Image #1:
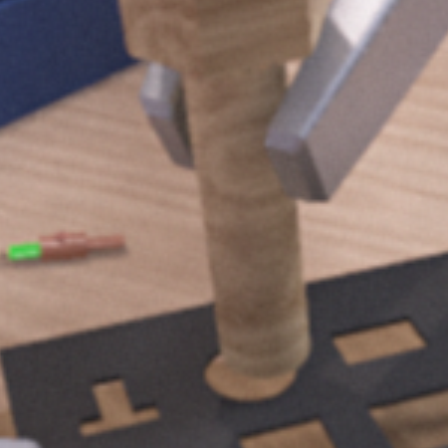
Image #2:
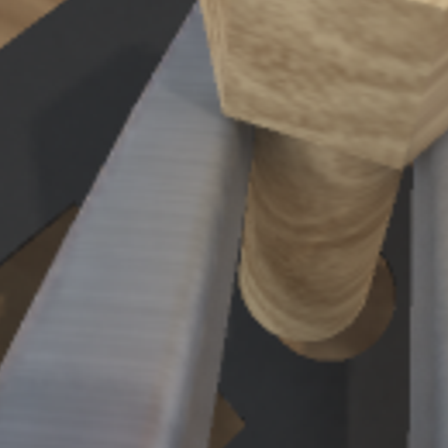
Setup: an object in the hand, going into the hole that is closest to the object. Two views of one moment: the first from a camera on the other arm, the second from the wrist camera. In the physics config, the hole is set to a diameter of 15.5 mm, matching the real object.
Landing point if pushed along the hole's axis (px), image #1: [266, 373]
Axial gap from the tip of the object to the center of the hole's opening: 5.5 mm
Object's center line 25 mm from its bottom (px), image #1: [252, 228]

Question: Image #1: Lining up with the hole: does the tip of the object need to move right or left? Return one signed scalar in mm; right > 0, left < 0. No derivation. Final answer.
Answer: -2.7

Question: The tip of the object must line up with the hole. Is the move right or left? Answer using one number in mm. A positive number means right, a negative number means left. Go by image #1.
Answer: -2.7
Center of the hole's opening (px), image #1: [250, 369]

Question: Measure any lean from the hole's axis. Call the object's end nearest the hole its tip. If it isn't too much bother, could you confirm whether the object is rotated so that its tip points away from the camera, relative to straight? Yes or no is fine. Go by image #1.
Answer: Yes

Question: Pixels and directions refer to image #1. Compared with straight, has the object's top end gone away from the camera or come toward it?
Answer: Toward
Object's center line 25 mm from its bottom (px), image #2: [322, 180]
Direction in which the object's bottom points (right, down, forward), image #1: [0.11, 0.79, 0.60]
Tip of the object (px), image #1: [265, 348]

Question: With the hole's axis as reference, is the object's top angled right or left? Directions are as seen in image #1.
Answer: Left

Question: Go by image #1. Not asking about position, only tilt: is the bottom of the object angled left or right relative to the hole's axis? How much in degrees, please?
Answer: 3° right
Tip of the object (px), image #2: [304, 275]

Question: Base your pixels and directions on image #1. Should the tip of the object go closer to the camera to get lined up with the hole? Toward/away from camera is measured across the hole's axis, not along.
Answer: No

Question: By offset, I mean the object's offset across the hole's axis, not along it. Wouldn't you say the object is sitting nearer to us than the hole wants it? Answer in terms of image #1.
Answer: Yes
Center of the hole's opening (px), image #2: [329, 290]
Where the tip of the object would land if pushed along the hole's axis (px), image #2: [302, 289]
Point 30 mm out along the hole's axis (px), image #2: [344, 200]

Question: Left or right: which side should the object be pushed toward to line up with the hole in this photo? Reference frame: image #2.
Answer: right

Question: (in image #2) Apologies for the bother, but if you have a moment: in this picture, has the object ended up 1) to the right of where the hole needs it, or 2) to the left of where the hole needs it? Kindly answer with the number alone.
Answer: 2
